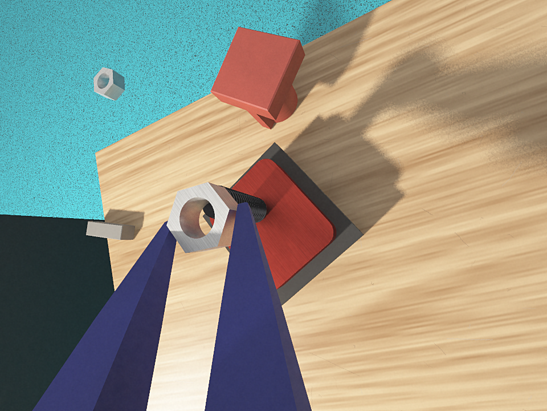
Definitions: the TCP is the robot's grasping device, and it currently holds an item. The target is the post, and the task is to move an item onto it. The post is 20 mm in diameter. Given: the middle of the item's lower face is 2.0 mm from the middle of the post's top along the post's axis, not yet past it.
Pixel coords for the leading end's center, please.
[214, 219]

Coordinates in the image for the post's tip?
[215, 201]

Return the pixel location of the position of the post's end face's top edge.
[217, 185]

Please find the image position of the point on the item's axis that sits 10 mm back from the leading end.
[204, 218]

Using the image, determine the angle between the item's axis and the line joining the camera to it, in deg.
32

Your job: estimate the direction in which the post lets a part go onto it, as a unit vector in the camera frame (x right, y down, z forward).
[0.33, 0.10, 0.94]

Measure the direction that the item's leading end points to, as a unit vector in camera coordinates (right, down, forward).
[0.32, 0.10, 0.94]

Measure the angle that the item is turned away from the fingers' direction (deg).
55

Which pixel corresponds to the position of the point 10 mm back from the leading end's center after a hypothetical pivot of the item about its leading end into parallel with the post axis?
[204, 218]

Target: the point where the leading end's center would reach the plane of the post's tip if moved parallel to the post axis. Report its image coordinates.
[216, 219]

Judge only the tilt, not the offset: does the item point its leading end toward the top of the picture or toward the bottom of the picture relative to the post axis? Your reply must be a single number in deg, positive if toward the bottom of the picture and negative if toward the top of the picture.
0

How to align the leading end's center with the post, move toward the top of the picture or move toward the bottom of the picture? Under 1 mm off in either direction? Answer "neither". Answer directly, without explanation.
up

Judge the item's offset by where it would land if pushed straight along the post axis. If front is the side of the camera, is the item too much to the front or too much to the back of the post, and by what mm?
Too much to the front, 3.0 mm.
